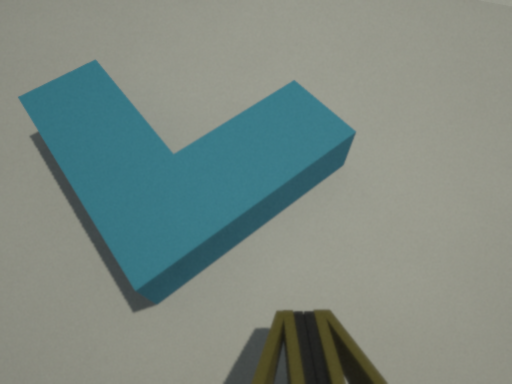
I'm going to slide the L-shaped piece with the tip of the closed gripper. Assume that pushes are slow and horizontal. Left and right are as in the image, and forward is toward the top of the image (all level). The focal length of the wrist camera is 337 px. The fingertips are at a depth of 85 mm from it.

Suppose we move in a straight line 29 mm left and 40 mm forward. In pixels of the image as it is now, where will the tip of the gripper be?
[199, 185]

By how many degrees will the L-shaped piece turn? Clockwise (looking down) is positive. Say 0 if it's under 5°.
0

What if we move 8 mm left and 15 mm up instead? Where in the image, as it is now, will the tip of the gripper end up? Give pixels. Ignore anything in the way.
[271, 308]

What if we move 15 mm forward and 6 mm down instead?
[297, 269]
